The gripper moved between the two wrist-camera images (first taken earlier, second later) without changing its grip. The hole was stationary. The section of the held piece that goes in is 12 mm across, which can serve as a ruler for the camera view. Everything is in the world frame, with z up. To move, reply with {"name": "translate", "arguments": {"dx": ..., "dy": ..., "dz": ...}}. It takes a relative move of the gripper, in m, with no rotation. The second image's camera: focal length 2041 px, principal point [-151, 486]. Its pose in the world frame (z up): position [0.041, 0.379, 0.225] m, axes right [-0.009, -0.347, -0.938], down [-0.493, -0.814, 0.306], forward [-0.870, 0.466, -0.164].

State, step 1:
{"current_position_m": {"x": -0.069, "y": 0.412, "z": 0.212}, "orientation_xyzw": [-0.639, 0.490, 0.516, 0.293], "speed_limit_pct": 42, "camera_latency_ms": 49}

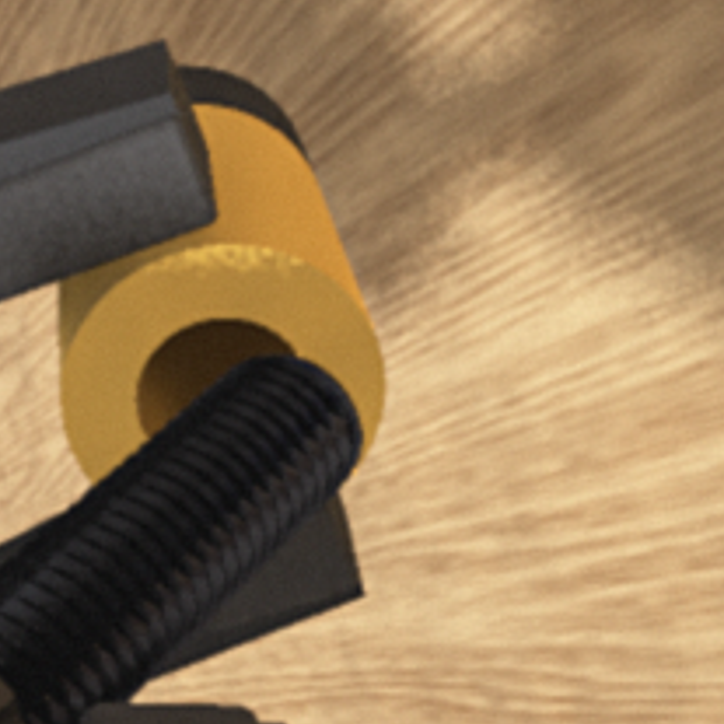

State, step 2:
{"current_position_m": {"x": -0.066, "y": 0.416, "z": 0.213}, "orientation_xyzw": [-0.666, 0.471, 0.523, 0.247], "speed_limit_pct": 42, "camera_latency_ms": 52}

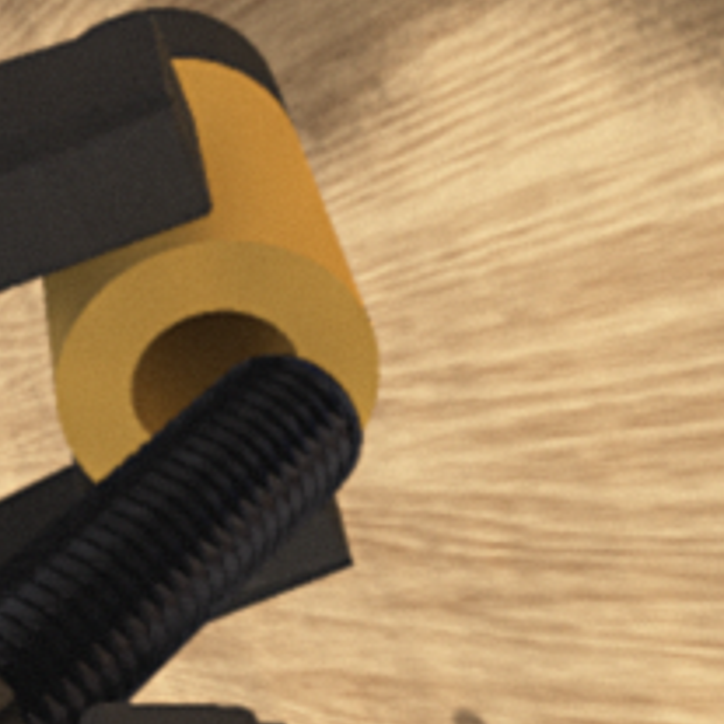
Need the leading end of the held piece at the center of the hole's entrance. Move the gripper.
{"name": "translate", "arguments": {"dx": -0.006, "dy": 0.008, "dz": 0.001}}

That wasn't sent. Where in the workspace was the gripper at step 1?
{"x": -0.069, "y": 0.412, "z": 0.212}
